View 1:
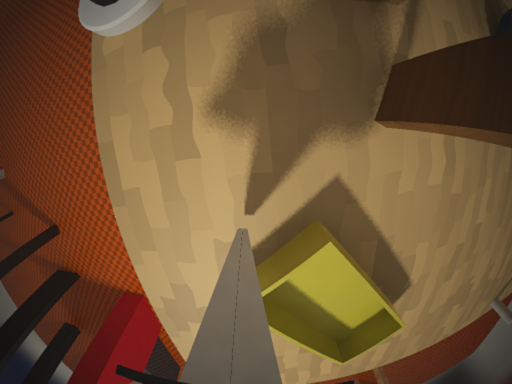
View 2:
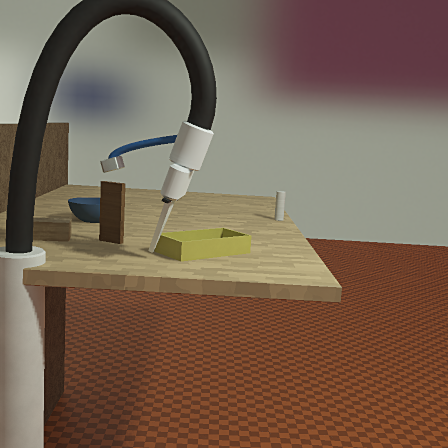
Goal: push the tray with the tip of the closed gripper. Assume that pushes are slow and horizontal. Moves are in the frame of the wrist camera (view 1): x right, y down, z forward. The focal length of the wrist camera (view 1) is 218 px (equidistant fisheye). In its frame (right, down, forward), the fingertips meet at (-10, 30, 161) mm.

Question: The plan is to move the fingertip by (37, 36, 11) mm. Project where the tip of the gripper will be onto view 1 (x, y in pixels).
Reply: (288, 271)

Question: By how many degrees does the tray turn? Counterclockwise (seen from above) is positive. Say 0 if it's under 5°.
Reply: 0

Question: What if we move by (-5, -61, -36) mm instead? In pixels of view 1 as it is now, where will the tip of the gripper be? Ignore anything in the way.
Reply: (230, 137)

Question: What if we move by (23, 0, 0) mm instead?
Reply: (273, 231)

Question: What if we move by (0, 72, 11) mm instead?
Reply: (244, 308)

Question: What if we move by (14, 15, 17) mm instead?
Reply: (260, 245)
